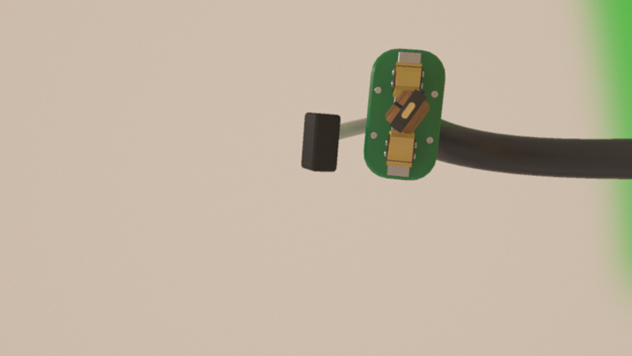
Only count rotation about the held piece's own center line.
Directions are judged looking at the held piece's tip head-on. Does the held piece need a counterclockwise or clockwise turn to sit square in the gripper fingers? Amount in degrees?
counterclockwise, 30 deg
